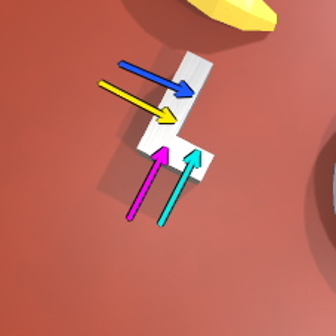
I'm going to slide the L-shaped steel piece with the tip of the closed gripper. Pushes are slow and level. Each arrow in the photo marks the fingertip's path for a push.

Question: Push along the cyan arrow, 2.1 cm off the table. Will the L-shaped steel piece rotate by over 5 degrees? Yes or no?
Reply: Yes
